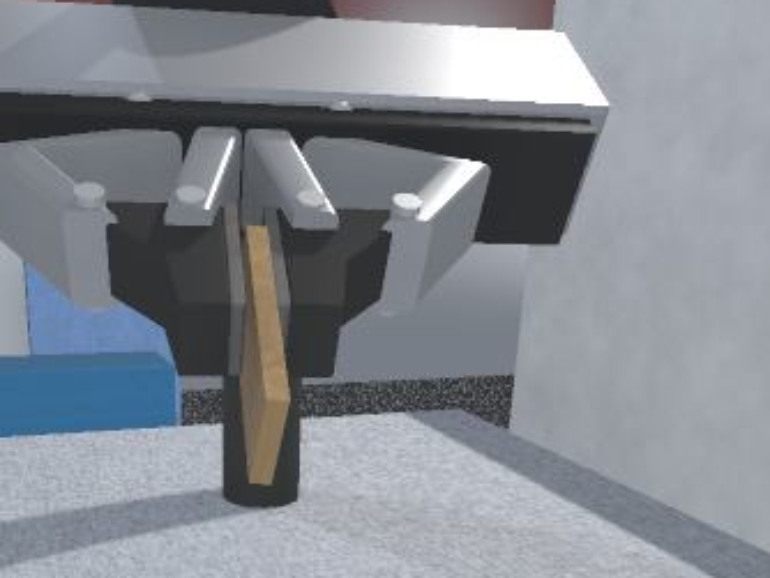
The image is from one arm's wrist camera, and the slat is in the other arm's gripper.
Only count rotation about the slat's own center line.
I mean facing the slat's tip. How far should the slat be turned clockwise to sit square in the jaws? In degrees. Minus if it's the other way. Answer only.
-5
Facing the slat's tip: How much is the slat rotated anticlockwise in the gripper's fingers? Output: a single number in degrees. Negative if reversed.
-5
